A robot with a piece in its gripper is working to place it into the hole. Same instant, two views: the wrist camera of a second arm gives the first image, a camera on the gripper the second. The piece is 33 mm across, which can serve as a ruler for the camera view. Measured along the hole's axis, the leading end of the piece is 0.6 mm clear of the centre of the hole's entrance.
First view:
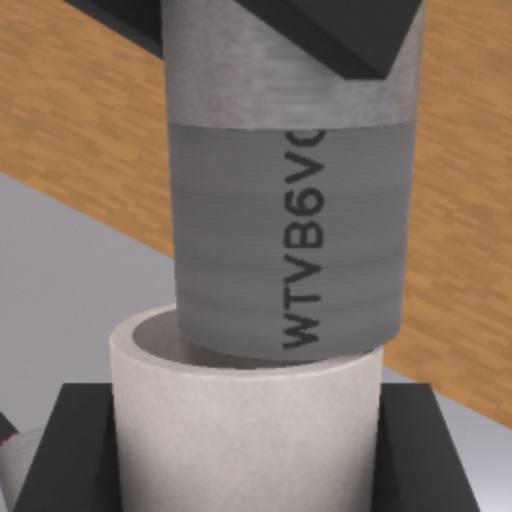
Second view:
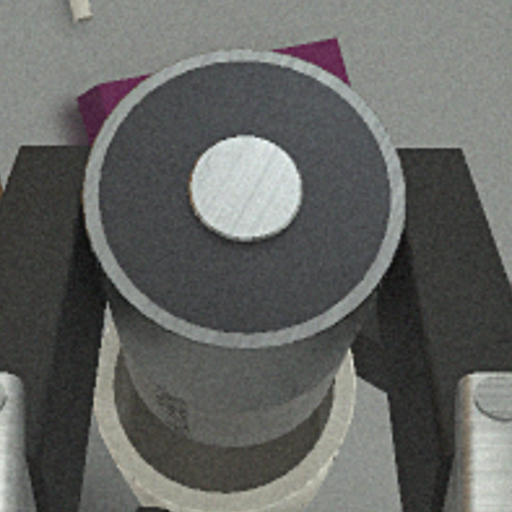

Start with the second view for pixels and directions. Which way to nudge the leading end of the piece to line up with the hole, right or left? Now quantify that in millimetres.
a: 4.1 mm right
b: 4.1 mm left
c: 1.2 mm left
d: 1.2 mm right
c

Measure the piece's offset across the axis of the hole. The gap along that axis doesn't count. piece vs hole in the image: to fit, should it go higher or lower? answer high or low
low

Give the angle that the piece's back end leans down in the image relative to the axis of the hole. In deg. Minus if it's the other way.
+1.3

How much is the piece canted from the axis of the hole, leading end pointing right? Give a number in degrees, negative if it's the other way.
-1.2
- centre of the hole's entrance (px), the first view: (246, 331)
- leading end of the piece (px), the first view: (288, 323)
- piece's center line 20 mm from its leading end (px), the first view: (290, 183)
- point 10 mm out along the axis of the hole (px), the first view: (246, 263)
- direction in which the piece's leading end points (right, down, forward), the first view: [0.01, 0.89, 0.46]
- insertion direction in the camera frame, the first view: [0.00, 0.90, 0.43]
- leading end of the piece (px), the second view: (232, 339)
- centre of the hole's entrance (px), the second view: (224, 380)
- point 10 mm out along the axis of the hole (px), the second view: (224, 364)
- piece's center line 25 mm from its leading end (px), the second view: (236, 292)
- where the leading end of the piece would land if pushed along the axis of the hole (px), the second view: (232, 340)
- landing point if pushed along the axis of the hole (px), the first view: (288, 327)

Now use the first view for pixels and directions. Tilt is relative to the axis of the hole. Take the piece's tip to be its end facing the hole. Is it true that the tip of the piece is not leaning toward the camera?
Yes

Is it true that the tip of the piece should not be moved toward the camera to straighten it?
No
